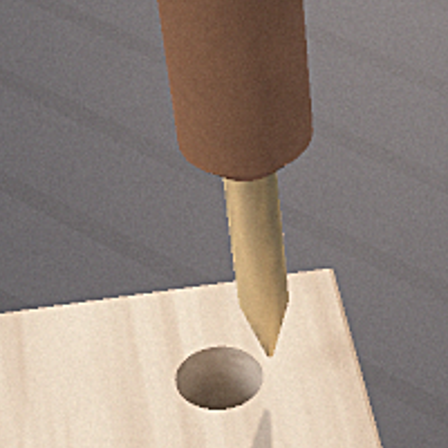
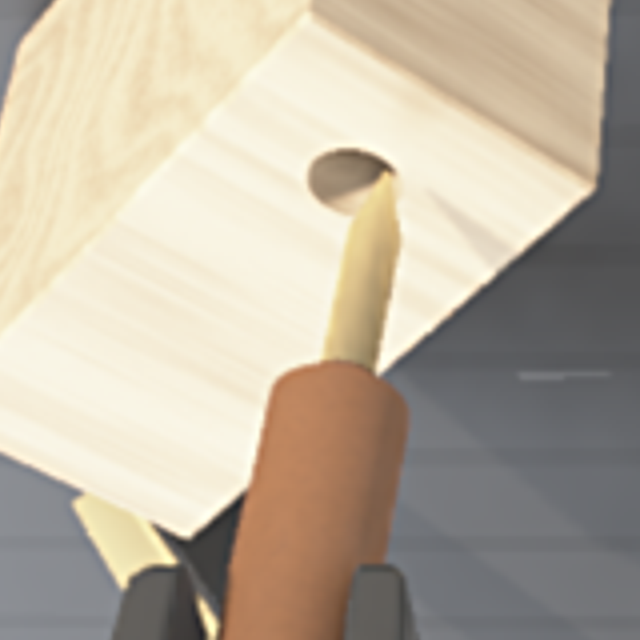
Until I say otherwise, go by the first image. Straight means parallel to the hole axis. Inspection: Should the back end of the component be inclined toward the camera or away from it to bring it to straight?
The back end should be inclined 2° toward the camera.

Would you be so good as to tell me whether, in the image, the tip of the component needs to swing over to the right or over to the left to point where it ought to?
It needs to swing 3° over to the left.

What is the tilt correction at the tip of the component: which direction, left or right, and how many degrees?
Left, 3°

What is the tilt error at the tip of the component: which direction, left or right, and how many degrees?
Right, 3°

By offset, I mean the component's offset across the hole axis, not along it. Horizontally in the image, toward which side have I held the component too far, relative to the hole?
The right.

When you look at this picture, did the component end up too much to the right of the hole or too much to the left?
right
